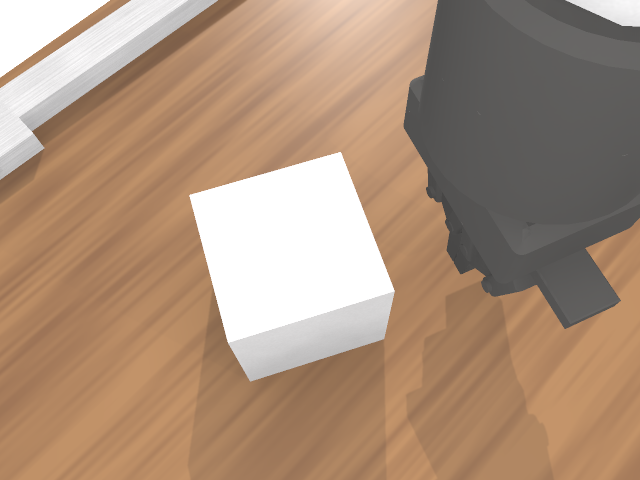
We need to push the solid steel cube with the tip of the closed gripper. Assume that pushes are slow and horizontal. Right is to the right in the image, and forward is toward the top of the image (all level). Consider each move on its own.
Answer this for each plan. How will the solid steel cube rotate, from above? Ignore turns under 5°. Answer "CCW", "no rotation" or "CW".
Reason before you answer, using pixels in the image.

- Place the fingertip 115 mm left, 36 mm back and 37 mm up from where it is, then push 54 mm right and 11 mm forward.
Center of mass: [293, 272]
Path: [147, 311] to [315, 279]
Looking along the push, its line passes 13 mm right of the center of mass.
Pushing on the right turns it counterclockwise.
Answer: CCW

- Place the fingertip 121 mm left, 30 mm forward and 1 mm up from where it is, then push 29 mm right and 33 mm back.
Center of mass: [293, 272]
Path: [174, 188] to [240, 260]
Looking along the push, its line passes 9 mm right of the center of mass.
Pushing on the right turns it counterclockwise.
Answer: CCW
